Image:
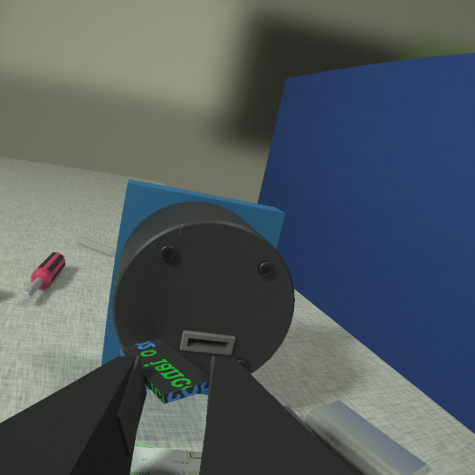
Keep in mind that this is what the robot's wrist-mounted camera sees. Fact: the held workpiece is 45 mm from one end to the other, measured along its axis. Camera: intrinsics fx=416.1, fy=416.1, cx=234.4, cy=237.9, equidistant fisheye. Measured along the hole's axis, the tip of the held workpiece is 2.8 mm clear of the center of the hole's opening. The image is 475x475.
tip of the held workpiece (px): (140, 347)
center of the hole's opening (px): (208, 344)
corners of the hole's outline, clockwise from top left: (188, 337), (229, 342), (227, 350), (186, 346)
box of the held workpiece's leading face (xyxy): [119, 338, 160, 355]
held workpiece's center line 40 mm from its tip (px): (182, 385)
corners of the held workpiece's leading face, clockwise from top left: (119, 347), (159, 338), (160, 346), (120, 355)
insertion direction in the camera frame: [-0.21, -0.24, 0.95]
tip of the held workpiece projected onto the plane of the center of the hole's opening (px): (140, 343)
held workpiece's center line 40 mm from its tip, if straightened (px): (142, 411)

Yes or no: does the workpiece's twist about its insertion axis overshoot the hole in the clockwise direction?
No

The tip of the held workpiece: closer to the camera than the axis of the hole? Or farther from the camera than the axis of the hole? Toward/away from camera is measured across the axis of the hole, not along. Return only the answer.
closer

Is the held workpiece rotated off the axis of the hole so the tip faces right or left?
left

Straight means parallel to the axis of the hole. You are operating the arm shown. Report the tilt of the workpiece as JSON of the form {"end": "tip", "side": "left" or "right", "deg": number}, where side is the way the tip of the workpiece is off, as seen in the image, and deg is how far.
{"end": "tip", "side": "left", "deg": 19}

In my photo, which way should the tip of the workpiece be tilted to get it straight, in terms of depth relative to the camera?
Toward the camera

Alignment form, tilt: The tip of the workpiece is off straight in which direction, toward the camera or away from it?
The tip is off straight by 8° away from the camera.
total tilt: 21°
